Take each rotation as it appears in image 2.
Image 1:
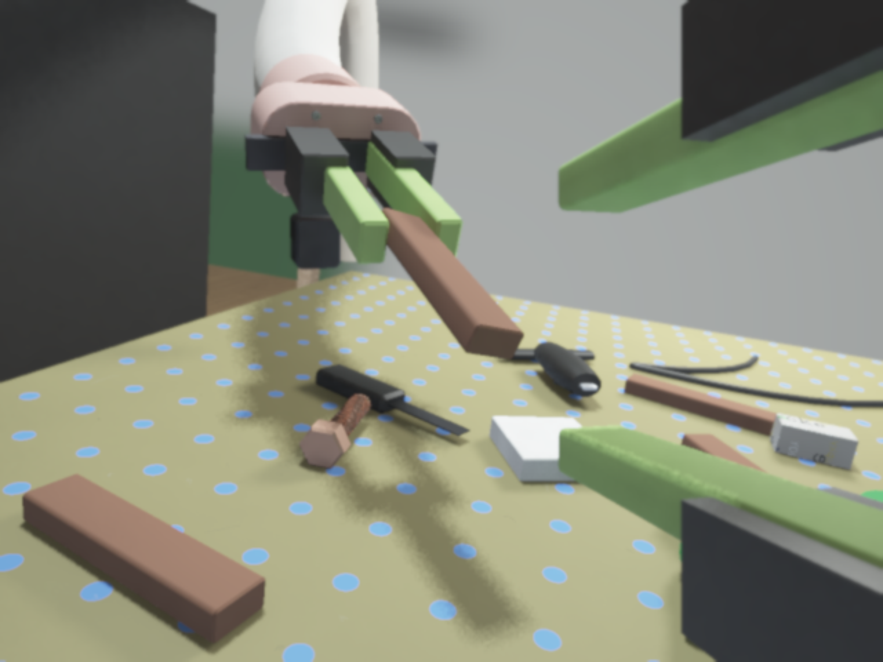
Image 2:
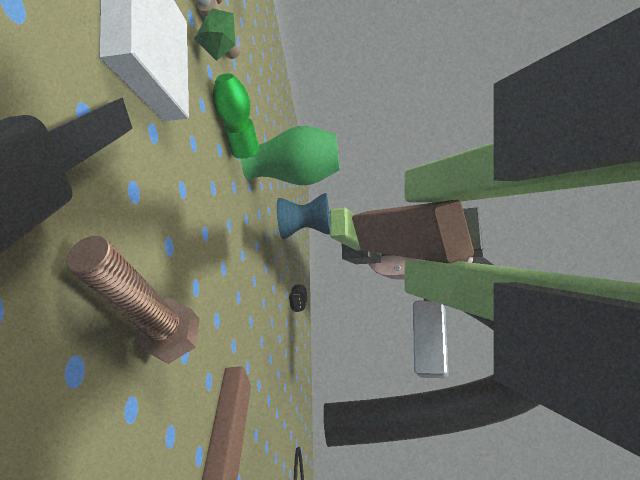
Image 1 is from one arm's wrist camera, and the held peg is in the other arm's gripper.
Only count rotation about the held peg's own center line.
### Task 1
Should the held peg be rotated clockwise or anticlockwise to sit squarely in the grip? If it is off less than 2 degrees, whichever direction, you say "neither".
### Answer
clockwise

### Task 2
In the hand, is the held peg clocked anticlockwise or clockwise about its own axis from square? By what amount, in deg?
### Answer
16 degrees anticlockwise

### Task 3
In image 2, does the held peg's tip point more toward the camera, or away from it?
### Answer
away

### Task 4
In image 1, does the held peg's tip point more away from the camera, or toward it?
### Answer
toward
